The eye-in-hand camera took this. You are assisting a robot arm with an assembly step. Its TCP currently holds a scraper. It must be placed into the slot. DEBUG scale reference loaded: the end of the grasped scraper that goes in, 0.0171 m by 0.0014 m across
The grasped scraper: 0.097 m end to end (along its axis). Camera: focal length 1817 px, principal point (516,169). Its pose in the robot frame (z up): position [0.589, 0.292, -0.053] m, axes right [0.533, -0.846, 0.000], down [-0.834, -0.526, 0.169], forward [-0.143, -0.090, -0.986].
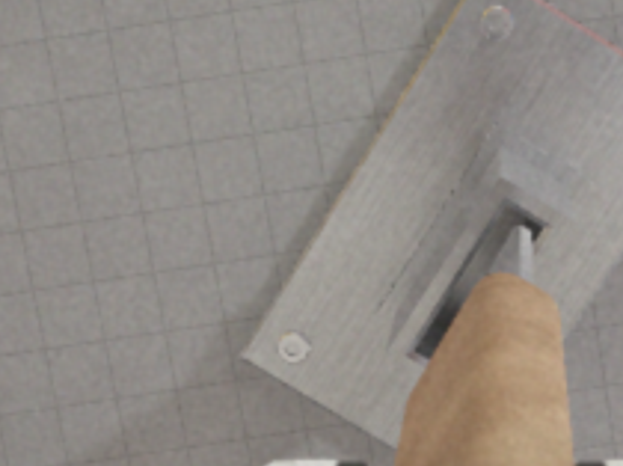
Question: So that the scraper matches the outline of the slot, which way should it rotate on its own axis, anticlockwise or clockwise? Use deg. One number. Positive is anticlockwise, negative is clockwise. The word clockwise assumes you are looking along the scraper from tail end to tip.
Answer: -2
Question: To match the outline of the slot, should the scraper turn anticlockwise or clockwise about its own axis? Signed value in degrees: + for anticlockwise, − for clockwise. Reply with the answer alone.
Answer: -2
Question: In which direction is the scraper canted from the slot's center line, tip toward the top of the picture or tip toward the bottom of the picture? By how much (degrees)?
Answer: 0 degrees
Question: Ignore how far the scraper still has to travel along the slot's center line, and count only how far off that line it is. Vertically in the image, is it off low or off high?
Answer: High
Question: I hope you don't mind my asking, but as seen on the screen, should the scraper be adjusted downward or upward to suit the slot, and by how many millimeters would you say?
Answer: Downward, 1.8 mm
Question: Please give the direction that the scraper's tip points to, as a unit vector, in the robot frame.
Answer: [0.00, 0.00, -1.00]
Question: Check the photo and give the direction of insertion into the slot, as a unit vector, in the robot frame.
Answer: [0.00, 0.00, -1.00]
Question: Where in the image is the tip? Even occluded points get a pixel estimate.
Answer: (488,276)
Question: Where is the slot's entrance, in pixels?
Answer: (478,291)
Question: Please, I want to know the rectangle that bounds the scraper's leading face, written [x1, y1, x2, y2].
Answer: [456, 225, 520, 326]
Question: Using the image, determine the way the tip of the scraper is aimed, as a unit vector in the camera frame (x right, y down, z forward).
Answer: [0.00, -0.17, 0.99]
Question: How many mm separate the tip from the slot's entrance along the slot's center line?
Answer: Can't tell exactly when looking along the axis: roughly 0 to 9 mm. A side view would help.
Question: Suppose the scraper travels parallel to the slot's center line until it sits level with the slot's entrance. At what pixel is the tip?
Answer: (488,276)
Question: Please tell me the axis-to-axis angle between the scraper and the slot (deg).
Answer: 0 degrees
